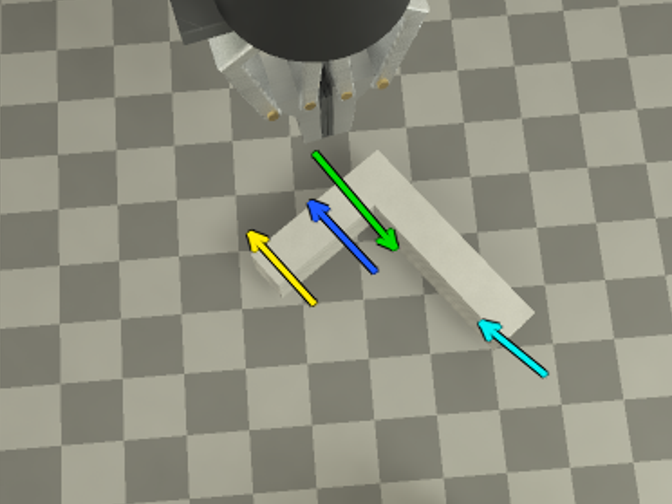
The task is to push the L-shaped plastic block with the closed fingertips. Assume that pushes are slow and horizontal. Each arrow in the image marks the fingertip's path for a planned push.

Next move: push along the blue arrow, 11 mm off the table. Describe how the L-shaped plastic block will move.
It slides, and turns clockwise by about 20° (seen from above).
